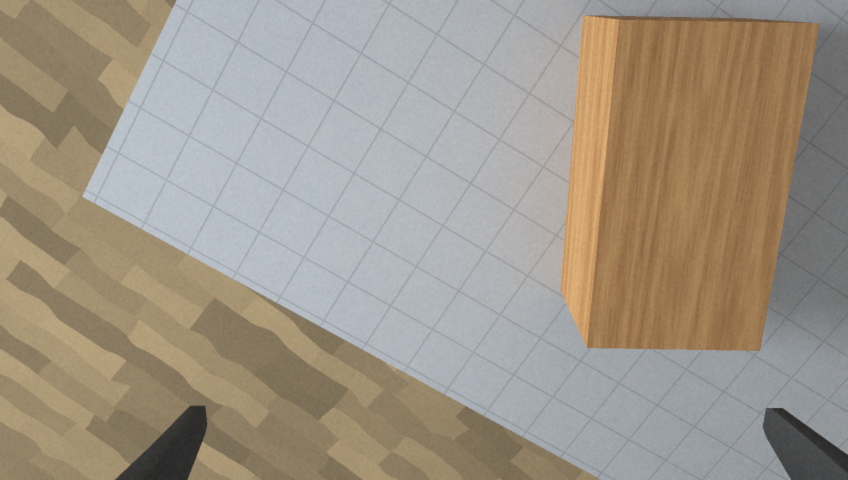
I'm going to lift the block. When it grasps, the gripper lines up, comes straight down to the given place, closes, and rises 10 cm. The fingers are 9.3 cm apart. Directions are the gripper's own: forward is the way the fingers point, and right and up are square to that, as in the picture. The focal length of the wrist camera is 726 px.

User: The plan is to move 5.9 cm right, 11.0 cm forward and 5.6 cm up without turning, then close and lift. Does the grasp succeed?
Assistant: Yes
